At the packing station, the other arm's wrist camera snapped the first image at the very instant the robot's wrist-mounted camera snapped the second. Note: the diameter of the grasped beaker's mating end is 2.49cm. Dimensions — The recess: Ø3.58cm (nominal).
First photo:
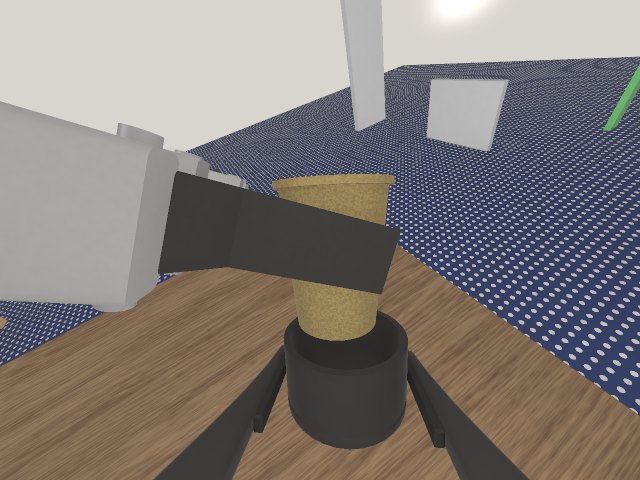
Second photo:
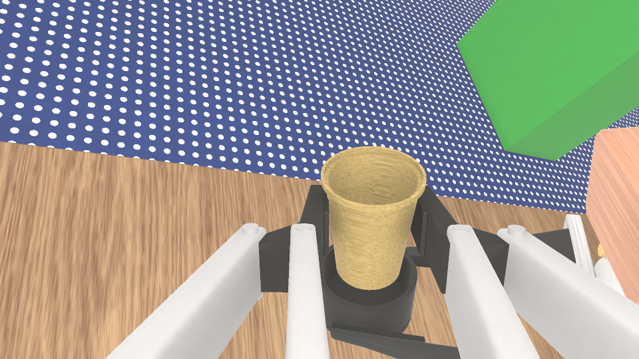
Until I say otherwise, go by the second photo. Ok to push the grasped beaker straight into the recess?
Yes. It's lined up and straight, so guide it straight in.
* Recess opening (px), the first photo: (344, 331)
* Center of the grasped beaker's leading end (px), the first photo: (336, 318)
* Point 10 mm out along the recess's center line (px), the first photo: (343, 303)
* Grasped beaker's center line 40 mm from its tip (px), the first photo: (332, 193)
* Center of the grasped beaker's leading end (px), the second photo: (368, 265)
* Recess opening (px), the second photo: (366, 269)
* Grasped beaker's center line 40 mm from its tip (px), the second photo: (372, 183)
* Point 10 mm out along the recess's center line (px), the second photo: (368, 251)
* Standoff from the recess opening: 5 mm
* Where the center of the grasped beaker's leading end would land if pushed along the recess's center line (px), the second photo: (367, 274)
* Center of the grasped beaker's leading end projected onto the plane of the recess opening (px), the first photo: (337, 332)

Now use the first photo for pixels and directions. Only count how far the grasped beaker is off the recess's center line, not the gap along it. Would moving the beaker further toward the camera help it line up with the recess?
No
